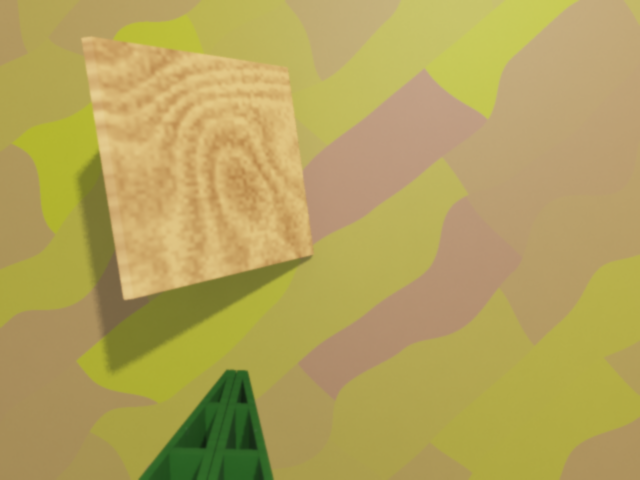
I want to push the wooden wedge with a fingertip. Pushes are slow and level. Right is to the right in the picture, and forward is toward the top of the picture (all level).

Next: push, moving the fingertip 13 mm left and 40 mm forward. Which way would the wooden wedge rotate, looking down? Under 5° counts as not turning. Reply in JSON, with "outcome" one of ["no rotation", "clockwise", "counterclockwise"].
{"outcome": "clockwise"}

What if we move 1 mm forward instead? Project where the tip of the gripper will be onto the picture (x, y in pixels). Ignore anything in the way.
[237, 392]

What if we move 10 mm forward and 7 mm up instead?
[233, 366]

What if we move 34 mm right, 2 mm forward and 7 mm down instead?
[363, 378]

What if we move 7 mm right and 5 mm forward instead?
[263, 378]
